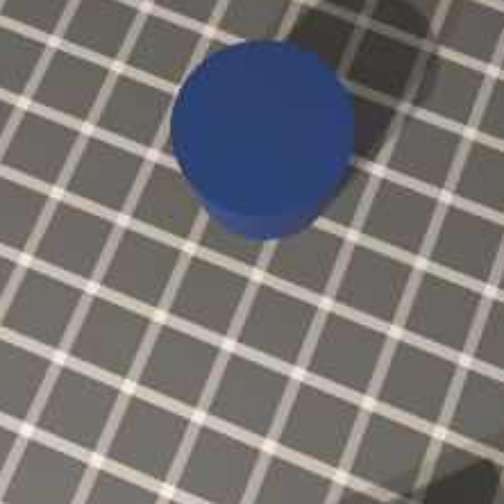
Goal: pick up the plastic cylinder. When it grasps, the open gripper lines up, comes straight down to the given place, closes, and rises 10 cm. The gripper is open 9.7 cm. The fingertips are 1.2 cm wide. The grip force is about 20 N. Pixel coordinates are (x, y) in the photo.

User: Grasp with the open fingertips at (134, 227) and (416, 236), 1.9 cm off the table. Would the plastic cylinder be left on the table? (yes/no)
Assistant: yes
